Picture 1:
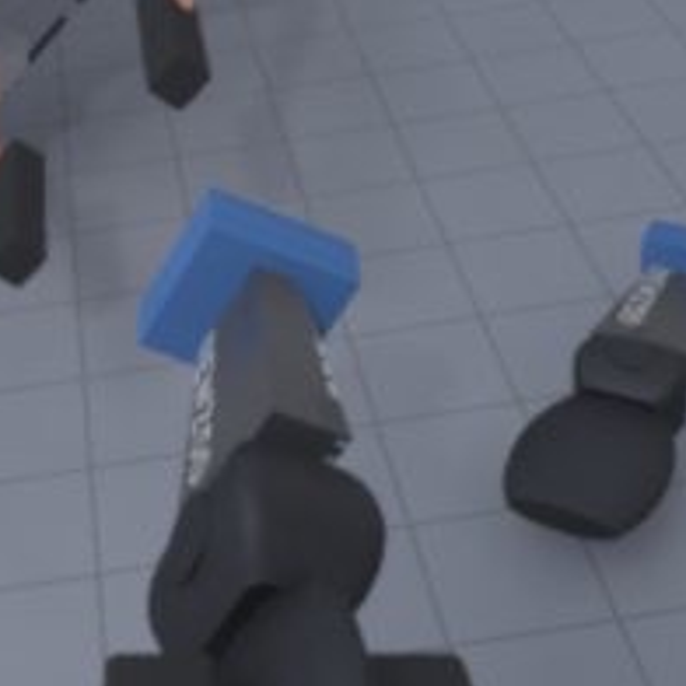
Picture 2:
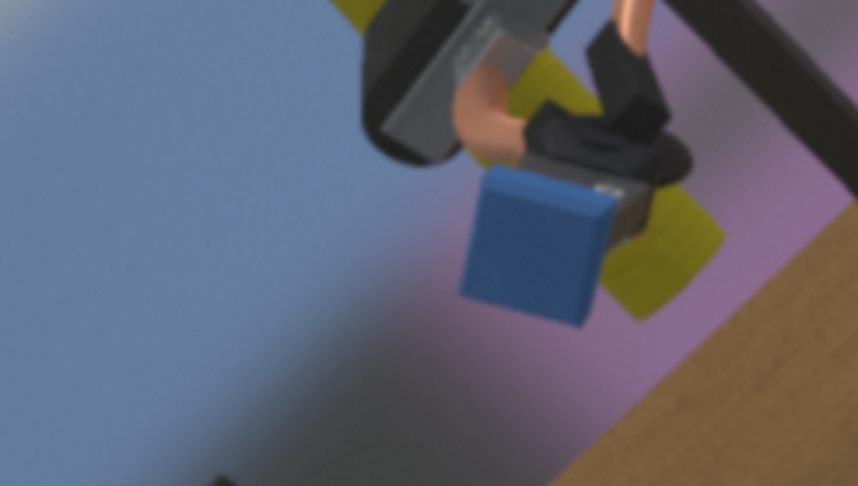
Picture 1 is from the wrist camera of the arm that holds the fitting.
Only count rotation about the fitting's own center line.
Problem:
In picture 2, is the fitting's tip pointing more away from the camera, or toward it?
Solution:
Toward

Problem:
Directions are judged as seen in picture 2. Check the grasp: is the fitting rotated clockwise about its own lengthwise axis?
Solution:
No
